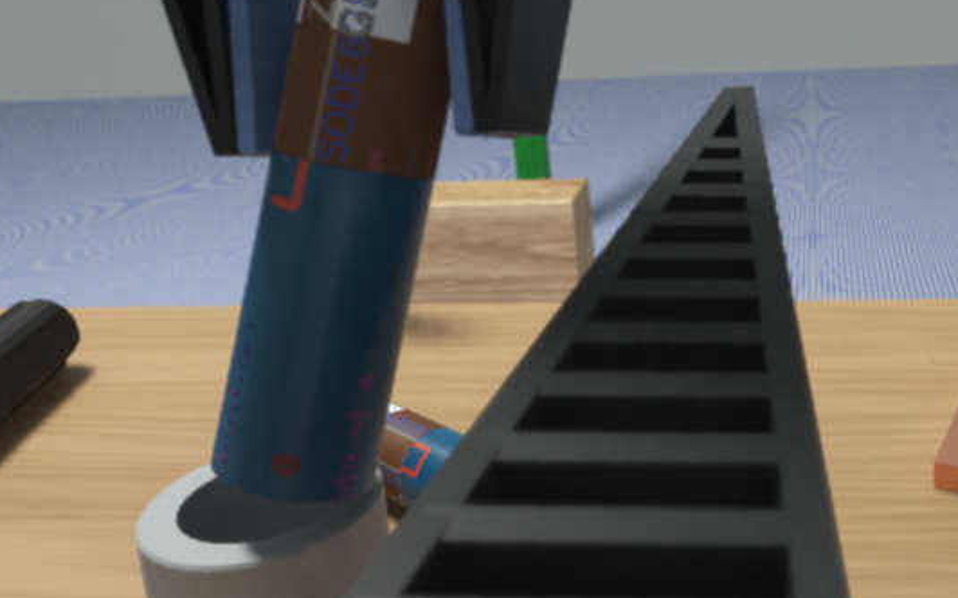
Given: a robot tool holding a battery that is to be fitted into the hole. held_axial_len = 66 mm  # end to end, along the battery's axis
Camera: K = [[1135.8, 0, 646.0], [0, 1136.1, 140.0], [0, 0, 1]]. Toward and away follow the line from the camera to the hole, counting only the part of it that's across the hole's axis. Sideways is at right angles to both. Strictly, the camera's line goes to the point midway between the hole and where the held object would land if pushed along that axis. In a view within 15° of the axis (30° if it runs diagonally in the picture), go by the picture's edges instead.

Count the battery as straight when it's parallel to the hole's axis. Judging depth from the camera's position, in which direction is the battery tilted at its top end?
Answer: Away from the camera's position
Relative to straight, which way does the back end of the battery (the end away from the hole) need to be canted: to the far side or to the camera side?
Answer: Camera side
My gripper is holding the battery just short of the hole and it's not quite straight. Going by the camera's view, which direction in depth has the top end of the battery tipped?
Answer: Away from the camera
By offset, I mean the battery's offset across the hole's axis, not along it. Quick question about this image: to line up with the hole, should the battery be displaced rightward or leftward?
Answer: It should be displaced leftward.
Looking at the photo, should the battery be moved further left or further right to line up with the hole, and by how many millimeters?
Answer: Further left, 4 mm
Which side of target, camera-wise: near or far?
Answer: Near.
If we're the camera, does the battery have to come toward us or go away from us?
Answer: away from us
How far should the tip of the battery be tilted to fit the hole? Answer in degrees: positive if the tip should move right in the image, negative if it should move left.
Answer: +18°
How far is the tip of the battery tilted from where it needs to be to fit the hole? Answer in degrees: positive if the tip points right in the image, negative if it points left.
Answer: -18°
